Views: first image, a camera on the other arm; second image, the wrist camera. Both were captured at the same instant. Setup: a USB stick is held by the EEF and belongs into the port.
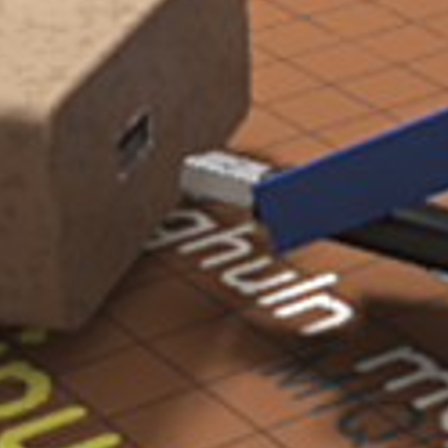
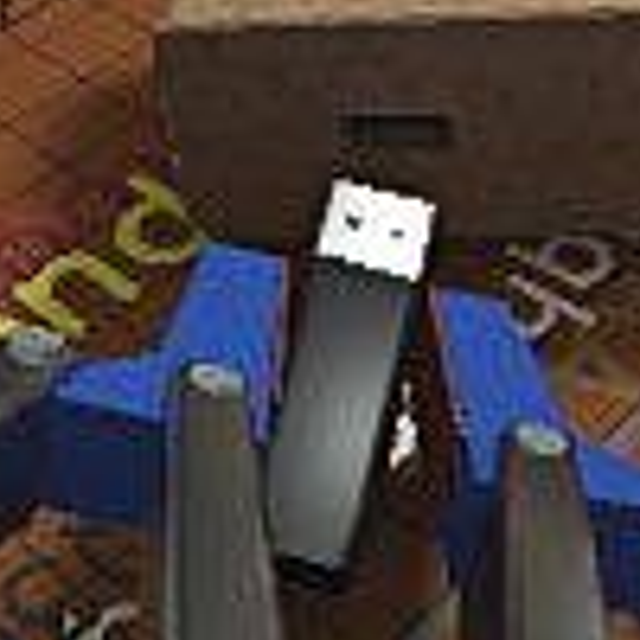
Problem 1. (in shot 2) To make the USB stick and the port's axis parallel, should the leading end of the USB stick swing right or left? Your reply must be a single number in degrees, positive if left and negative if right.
5.3
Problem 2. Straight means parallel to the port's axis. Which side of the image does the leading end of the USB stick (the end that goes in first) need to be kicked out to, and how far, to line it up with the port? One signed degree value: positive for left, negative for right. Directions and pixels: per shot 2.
5.3°
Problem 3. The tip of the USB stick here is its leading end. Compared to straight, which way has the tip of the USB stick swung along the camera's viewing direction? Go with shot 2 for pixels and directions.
Toward the camera
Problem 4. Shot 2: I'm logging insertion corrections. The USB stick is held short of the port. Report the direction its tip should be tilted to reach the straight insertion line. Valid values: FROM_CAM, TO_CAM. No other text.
FROM_CAM
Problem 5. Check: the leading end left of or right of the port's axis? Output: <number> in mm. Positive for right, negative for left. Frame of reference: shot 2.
-1.1
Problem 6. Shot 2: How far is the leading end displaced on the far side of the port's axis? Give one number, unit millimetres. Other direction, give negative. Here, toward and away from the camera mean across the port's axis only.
3.0
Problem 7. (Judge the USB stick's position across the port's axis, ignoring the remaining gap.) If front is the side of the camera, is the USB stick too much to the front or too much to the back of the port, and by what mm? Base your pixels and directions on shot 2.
Too much to the back, 3.0 mm.
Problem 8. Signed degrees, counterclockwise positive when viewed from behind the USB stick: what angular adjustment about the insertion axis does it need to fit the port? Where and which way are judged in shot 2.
+17.7
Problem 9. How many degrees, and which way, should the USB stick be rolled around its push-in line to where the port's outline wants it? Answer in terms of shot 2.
17.7° counterclockwise.
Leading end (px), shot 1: [197, 170]
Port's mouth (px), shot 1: [133, 142]
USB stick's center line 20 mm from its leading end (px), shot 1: [320, 205]
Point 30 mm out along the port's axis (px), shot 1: [326, 161]
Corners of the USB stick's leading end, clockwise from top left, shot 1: [183, 159], [215, 151], [210, 180], [177, 189]
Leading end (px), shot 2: [381, 204]
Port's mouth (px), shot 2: [399, 131]
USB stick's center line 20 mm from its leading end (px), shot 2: [347, 337]
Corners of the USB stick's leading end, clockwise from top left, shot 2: [335, 179], [433, 205], [425, 228], [329, 202]
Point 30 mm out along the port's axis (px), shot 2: [379, 304]
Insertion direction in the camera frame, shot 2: [0.09, -0.52, 0.85]
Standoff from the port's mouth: 10.4 mm
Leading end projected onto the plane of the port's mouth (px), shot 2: [387, 149]
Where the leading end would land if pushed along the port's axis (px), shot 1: [131, 163]
